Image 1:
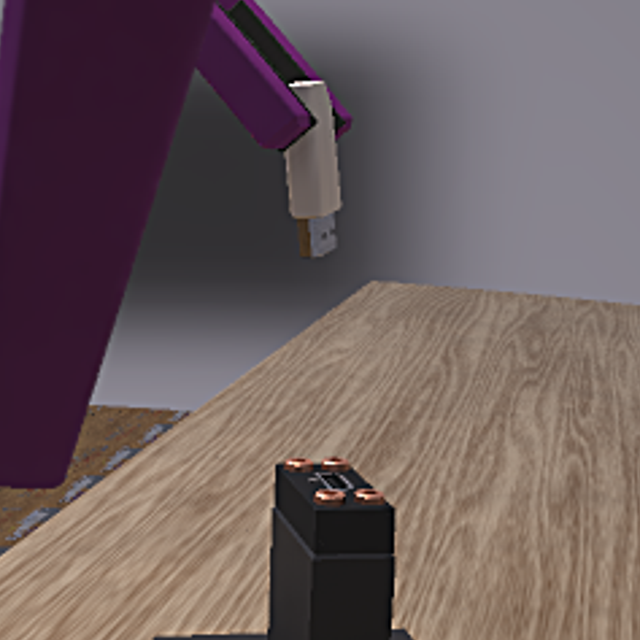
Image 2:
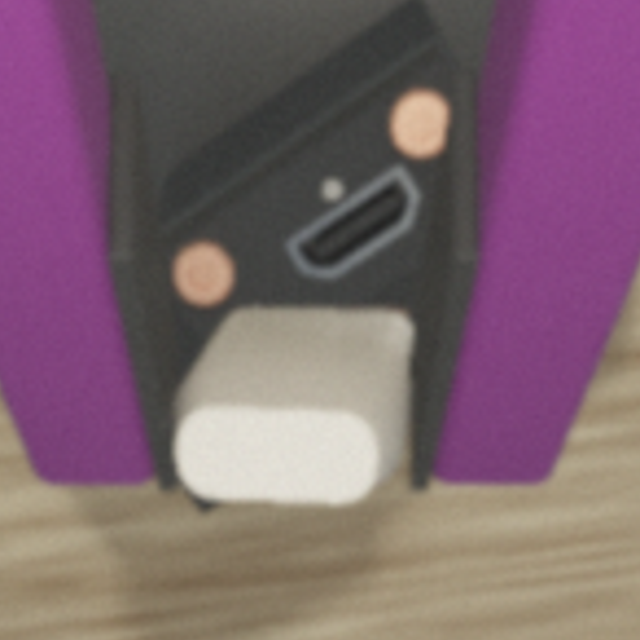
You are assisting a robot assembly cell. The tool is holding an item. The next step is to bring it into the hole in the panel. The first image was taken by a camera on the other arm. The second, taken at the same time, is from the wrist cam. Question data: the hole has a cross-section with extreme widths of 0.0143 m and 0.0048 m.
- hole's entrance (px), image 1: (334, 481)
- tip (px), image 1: (320, 251)
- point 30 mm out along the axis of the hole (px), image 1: (338, 354)
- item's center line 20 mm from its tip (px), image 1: (312, 164)
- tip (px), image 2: (328, 331)
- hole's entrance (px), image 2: (356, 228)
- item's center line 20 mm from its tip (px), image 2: (304, 389)
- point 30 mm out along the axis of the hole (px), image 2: (363, 297)
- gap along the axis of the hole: 53.8 mm
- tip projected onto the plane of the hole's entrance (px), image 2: (325, 199)
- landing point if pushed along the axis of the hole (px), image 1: (316, 482)

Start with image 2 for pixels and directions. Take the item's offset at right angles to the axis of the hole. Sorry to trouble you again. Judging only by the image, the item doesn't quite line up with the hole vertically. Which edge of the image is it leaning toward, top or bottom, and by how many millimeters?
Top, 3.2 mm

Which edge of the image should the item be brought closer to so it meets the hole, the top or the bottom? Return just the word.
bottom

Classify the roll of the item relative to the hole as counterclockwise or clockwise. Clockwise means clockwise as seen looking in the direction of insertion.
clockwise

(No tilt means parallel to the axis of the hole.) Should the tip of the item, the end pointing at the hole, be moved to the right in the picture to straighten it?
No

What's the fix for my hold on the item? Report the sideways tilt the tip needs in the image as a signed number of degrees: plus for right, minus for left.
-6°
